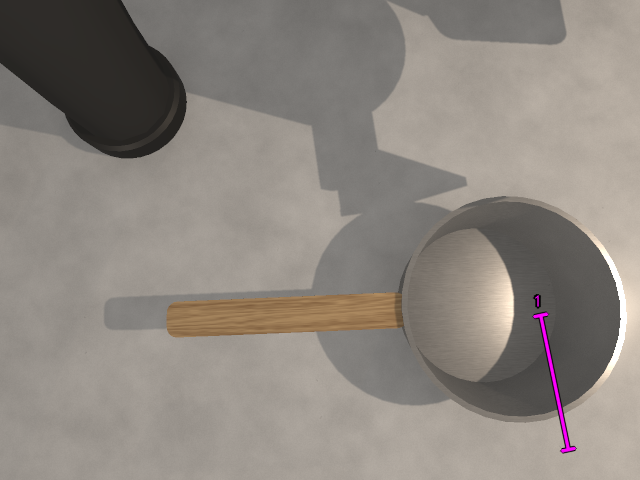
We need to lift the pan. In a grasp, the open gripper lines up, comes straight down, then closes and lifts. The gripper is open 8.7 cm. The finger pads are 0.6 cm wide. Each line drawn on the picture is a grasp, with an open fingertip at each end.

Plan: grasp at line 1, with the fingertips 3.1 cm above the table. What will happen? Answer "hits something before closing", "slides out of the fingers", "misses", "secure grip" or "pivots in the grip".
pivots in the grip
